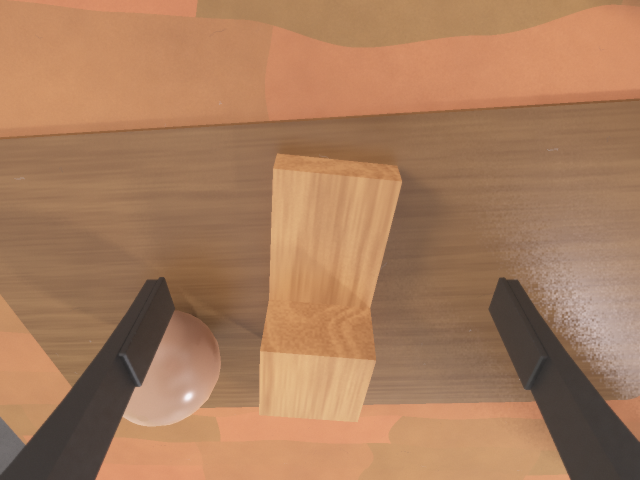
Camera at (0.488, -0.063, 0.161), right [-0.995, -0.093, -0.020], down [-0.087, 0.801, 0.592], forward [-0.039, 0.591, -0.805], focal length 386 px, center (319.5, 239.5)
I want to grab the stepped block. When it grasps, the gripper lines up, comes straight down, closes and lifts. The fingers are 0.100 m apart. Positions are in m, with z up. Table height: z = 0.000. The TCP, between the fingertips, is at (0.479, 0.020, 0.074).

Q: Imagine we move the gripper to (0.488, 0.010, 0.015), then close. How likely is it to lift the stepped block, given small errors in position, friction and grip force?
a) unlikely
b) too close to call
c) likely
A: b

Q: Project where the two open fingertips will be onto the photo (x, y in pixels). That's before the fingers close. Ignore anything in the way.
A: (193, 175) and (432, 174)

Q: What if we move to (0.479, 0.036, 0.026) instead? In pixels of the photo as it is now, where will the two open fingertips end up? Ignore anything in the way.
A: (211, 242) and (442, 241)

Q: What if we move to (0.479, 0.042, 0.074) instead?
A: (179, 338) and (469, 339)
